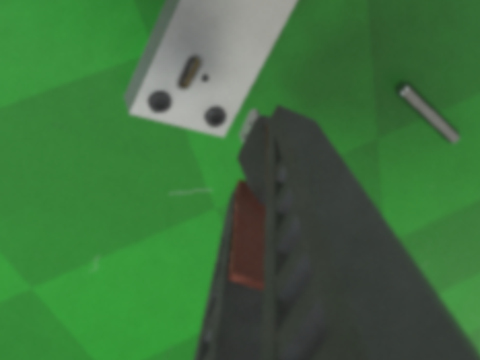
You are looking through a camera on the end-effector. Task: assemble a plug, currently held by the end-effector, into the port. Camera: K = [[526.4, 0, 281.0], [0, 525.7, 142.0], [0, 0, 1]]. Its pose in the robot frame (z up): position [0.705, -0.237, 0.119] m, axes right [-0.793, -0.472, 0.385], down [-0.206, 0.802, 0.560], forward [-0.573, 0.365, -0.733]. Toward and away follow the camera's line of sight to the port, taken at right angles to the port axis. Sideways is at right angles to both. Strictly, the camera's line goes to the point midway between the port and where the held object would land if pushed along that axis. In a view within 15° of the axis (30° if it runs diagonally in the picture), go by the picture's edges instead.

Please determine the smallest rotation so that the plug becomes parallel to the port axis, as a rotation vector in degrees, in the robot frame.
[0, -6, 0]

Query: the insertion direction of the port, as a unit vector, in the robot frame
[0.00, 0.00, -1.00]

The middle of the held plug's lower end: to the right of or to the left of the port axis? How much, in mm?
6.0 mm right

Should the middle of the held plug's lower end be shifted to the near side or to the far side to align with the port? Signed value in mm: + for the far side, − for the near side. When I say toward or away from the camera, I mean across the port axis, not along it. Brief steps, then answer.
Leading end at (249, 123), port at (189, 73)
Gap along the axis ≈ 13.7 mm
Pushed straight in, it lands at (230, 95)
Its miss has a component of 39.9 px to the far side
Scale that way ≈ 3.39 px/mm
Offset = 39.9 / 3.39 = 11.8 mm
Answer: -11.8

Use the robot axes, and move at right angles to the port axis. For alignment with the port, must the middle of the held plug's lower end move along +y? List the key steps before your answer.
Move right ≈ -6.0 mm, along [-0.61, -0.79, 0.00]
Move to the far side ≈ -11.8 mm, along [-0.79, 0.61, 0.00]
y: -6.0 × -0.79 + -11.8 × 0.61 = -2.5 mm
Answer: no

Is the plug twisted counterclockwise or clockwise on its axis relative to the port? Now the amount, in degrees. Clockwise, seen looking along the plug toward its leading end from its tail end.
3° counterclockwise

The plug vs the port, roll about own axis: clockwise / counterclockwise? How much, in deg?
3° counterclockwise
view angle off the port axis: 31°
